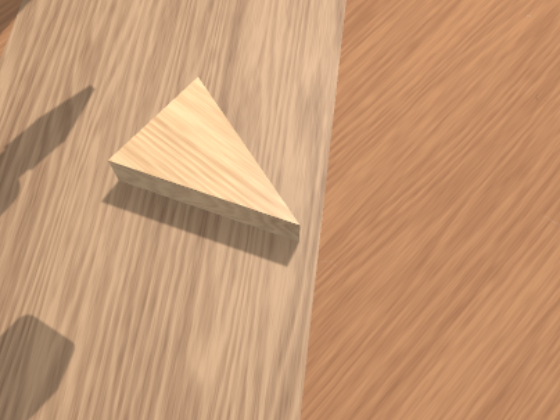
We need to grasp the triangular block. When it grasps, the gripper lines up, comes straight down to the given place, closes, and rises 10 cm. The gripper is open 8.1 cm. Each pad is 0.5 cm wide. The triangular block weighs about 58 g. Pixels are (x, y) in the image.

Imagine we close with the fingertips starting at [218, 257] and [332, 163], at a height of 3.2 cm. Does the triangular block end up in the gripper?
No.
